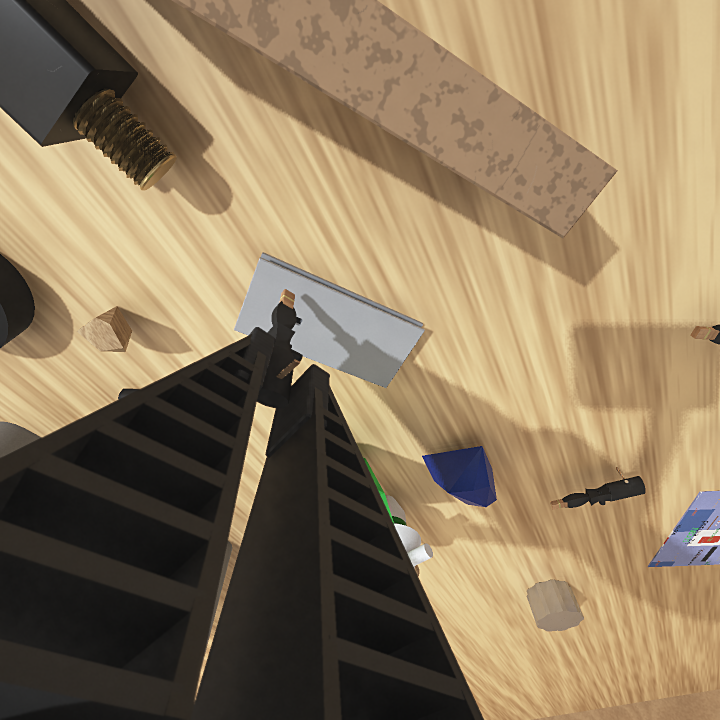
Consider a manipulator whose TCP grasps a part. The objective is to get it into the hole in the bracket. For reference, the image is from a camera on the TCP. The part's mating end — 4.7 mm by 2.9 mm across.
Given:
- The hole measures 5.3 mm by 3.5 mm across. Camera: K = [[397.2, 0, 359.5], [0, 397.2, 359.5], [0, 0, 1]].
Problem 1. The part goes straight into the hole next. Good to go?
Not yet. Tilt the part's back end 4 degrees left and 14 degrees closer to the camera, pivoting on its tip. Turn it 15 degrees counterclockwise, as seen from its back end. Move the part 5.2 mm right and 14.4 mm farther from the camera. Then guide it straight in.
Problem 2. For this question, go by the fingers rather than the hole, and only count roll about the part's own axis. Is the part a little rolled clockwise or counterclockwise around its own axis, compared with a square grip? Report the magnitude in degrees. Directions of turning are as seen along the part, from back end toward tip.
Clockwise, 1 degree
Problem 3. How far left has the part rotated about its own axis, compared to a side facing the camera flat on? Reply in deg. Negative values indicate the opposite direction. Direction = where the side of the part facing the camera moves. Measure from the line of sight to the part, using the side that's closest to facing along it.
-25
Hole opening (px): (295, 320)
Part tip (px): (288, 293)
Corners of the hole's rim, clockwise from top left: (290, 314), (303, 319), (299, 326), (287, 321)
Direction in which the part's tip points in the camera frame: [0.00, -0.75, 0.66]
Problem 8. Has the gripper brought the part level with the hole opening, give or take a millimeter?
No
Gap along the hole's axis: 7.6 mm
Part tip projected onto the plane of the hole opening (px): (290, 285)
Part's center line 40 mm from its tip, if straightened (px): (270, 353)
